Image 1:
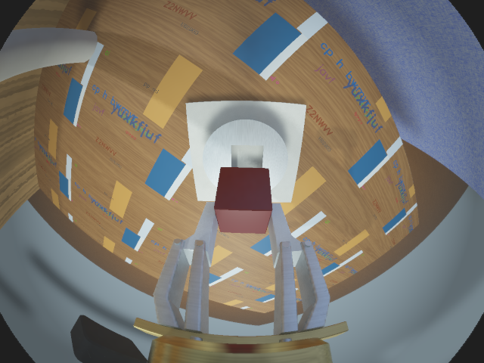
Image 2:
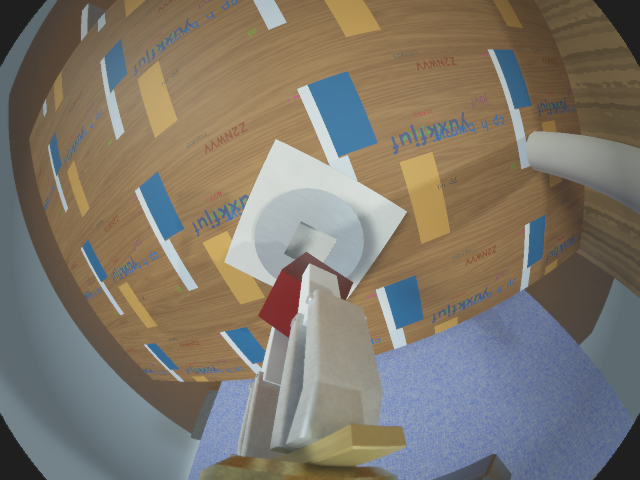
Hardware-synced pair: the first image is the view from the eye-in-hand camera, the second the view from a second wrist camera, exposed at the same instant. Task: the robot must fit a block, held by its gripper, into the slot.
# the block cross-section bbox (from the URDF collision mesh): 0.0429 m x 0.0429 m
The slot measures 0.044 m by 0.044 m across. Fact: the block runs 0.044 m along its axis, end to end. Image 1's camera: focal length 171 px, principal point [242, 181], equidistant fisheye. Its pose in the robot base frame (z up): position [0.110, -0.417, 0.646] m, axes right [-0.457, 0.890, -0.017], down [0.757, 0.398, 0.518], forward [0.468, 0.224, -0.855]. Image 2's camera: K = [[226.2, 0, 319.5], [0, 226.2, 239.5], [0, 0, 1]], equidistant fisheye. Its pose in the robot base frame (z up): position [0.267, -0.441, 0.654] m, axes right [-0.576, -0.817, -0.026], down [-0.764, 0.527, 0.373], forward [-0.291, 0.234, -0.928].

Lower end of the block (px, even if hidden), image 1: [244, 182]
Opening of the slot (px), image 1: [247, 160]
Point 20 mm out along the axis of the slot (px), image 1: [247, 166]
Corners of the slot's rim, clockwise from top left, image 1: [231, 145], [263, 145], [261, 174], [231, 173]
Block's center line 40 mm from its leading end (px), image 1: [243, 218]
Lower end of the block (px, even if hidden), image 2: [316, 287]
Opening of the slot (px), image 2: [309, 247]
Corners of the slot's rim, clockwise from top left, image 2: [300, 221], [337, 239], [318, 270], [283, 254]
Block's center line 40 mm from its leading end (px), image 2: [298, 311]
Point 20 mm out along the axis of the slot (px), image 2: [308, 255]
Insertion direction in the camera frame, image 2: [0.03, -0.37, 0.93]
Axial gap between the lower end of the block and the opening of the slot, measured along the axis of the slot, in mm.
Hard to tell from this far: probably 61 to 87 mm. A closer look would help.
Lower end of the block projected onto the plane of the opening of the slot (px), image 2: [319, 248]
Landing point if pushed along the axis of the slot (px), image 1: [244, 153]
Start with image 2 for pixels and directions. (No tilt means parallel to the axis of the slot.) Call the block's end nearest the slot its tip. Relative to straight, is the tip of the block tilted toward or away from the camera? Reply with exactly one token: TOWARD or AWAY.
AWAY
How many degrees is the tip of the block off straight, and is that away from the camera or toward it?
8°, away from the camera
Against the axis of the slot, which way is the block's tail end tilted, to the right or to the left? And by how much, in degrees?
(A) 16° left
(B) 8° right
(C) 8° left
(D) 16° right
A
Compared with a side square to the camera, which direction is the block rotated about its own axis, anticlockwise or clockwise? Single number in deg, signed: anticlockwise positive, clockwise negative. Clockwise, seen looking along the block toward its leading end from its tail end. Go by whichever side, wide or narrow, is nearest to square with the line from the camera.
5
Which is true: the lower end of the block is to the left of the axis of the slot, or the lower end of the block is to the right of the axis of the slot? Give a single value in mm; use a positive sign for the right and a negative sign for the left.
10.6
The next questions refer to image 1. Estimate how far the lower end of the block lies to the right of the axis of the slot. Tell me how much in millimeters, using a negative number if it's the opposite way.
-3.2
